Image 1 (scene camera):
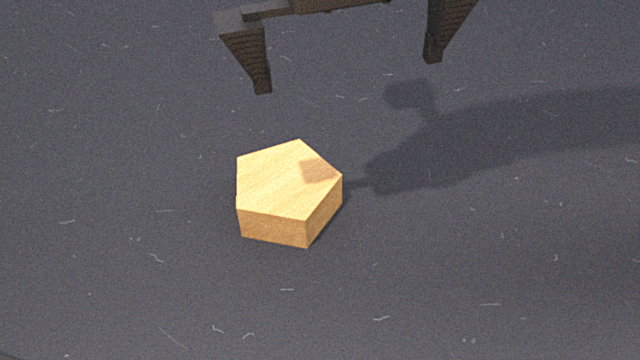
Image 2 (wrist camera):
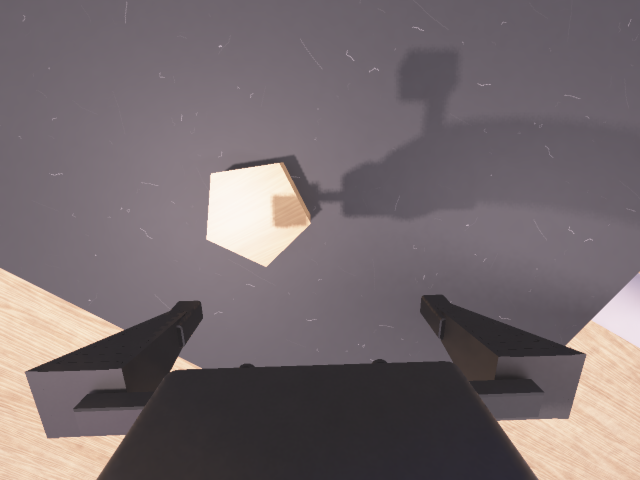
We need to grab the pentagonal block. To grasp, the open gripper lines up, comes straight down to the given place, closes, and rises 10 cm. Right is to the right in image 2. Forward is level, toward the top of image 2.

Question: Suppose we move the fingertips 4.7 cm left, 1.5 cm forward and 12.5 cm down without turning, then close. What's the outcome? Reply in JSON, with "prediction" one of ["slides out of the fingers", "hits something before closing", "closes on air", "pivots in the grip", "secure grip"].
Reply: {"prediction": "secure grip"}
